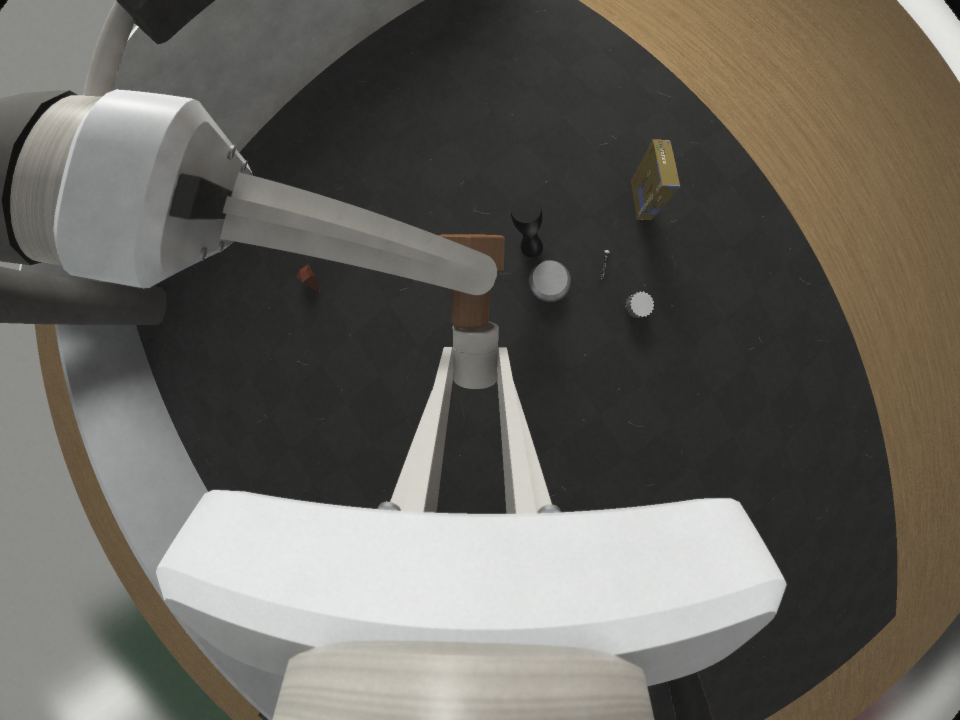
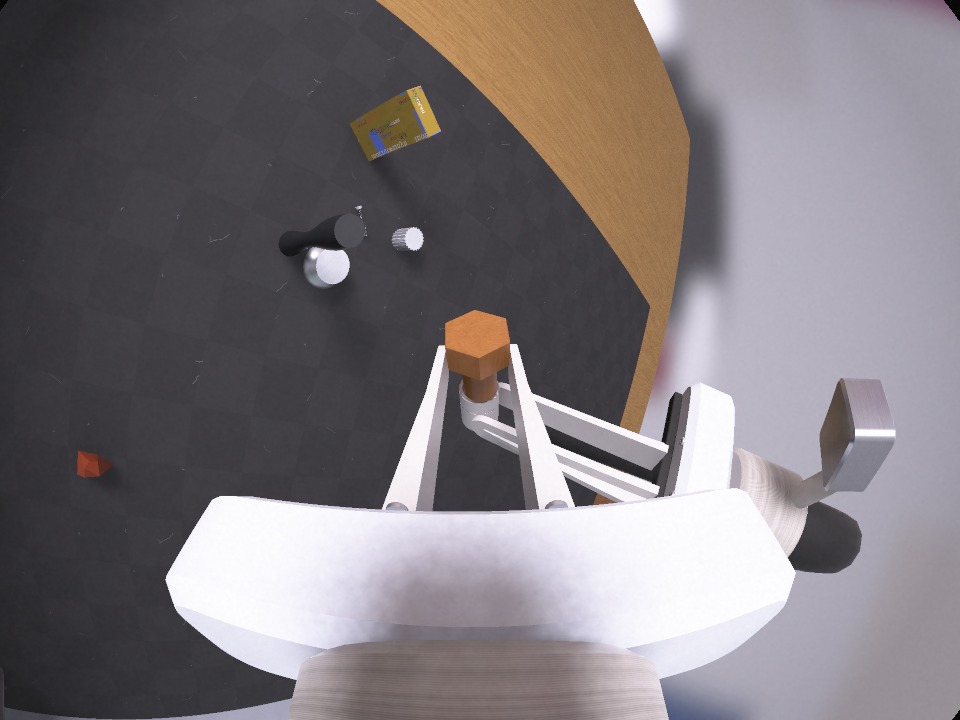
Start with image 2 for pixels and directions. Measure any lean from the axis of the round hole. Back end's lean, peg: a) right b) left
b
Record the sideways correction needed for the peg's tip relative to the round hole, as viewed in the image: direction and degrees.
Left, 1.8°
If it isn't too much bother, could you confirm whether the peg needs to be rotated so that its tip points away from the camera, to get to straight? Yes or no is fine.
Yes
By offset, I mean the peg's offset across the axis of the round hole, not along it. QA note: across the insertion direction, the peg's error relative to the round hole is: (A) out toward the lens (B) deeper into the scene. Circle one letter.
A
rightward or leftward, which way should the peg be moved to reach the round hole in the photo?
leftward
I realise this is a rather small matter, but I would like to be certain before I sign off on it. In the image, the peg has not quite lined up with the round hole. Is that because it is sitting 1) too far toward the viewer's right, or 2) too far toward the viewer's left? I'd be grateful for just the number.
1
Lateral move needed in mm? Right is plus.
-1.0 mm
